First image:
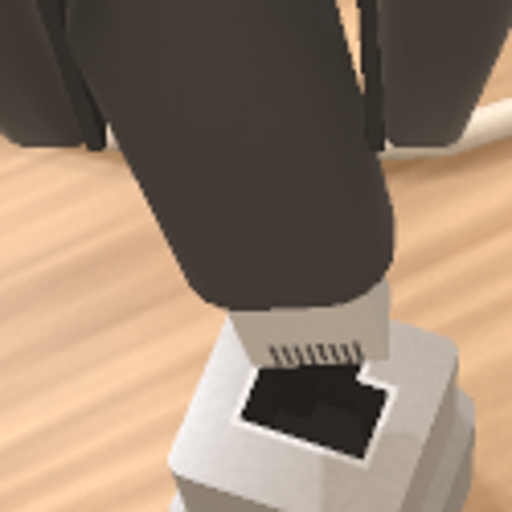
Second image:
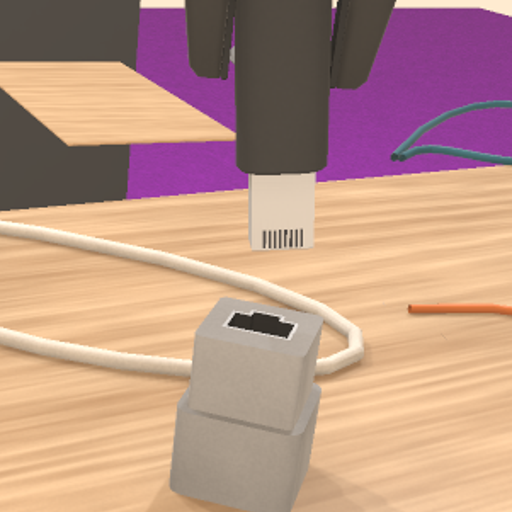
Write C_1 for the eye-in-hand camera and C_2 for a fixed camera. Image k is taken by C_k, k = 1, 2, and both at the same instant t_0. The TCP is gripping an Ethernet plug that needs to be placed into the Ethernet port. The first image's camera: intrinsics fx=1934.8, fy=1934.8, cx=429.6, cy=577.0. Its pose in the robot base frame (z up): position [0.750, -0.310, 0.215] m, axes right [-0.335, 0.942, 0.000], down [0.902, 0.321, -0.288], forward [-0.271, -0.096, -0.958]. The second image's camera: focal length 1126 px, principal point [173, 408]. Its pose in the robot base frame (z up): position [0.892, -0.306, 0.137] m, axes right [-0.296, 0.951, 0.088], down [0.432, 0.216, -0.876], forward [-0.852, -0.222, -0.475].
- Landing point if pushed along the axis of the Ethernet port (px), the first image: [332, 404]
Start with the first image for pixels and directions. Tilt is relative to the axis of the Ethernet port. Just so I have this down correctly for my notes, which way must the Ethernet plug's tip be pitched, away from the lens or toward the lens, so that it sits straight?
Away
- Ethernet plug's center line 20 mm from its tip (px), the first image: [276, 211]
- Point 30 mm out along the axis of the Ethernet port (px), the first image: [292, 262]
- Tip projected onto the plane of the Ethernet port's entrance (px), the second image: [269, 325]
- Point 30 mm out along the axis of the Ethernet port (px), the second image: [281, 177]
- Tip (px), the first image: [322, 330]
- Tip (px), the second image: [280, 244]
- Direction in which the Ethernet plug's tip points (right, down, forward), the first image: [0.12, 0.32, 0.94]
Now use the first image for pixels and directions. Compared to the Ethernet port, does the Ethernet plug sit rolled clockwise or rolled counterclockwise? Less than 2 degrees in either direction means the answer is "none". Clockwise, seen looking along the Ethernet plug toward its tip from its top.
Counterclockwise
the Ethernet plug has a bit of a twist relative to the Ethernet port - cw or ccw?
ccw
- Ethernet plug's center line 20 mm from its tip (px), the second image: [281, 139]
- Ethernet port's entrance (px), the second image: [261, 325]
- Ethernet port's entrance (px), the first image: [314, 405]
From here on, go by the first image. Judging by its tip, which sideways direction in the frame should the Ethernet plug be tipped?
Left
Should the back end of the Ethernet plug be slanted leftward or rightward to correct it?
It should be slanted rightward.
